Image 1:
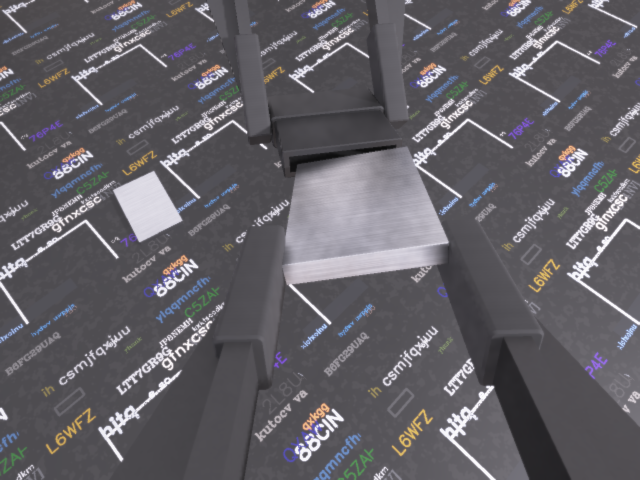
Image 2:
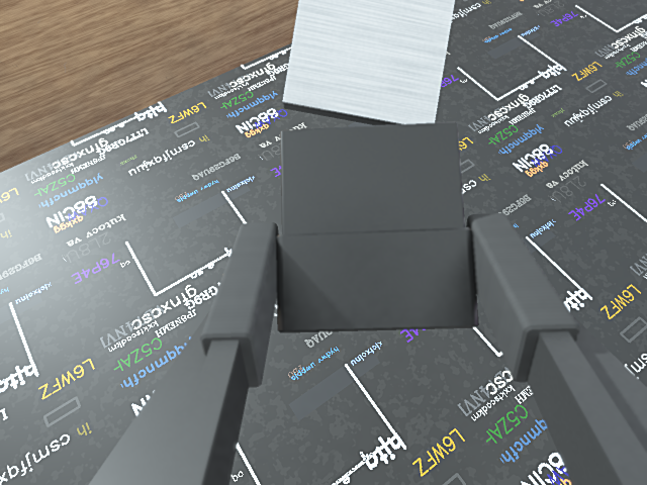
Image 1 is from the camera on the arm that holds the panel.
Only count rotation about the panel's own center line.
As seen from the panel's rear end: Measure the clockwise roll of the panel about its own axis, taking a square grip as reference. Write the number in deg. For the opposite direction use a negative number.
-8
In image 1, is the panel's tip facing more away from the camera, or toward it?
away
